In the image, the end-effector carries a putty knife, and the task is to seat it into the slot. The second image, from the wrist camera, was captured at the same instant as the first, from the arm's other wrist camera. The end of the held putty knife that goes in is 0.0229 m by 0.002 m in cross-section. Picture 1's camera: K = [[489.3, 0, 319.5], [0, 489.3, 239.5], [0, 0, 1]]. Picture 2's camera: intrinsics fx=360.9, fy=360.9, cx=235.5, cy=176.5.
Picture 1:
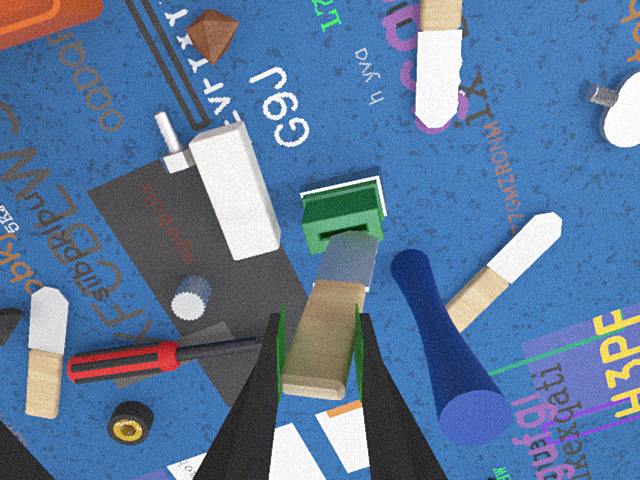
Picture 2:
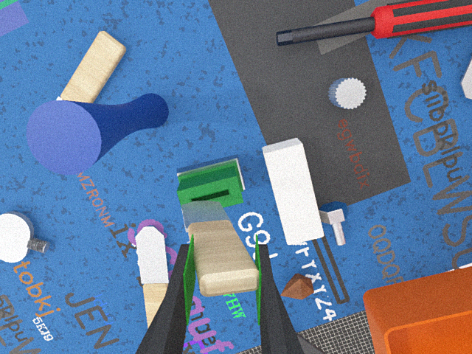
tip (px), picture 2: [199, 201]
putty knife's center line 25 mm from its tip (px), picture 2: [203, 213]
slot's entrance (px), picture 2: [210, 197]
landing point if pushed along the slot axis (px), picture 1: [356, 229]
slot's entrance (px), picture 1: [343, 232]
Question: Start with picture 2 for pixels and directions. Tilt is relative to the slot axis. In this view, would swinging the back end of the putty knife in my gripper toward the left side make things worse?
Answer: No
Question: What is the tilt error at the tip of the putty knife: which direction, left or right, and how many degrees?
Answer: Left, 8°
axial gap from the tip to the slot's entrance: 3.1 mm
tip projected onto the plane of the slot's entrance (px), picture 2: [199, 200]
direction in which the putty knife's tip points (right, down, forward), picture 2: [-0.20, -0.19, 0.96]
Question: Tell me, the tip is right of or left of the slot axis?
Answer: left
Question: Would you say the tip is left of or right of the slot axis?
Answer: left
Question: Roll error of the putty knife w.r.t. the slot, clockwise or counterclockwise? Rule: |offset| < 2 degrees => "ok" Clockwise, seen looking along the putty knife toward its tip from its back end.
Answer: clockwise
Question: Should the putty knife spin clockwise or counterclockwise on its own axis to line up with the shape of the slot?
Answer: counterclockwise
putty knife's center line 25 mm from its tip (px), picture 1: [349, 256]
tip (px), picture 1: [356, 232]
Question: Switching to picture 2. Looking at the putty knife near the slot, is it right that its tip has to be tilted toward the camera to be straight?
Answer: Yes
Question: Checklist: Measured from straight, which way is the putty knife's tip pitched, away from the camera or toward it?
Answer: The tip is pitched 4° away from the camera.
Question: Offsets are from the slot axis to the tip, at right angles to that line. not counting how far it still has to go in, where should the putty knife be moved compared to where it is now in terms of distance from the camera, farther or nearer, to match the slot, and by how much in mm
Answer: nearer, 2.7 mm
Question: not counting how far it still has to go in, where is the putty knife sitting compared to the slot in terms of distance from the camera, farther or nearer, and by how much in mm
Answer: farther, 2.7 mm
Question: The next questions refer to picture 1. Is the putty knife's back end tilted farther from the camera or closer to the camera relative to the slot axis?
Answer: farther
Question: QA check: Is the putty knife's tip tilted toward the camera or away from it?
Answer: The tip is tilted 2° toward the camera.
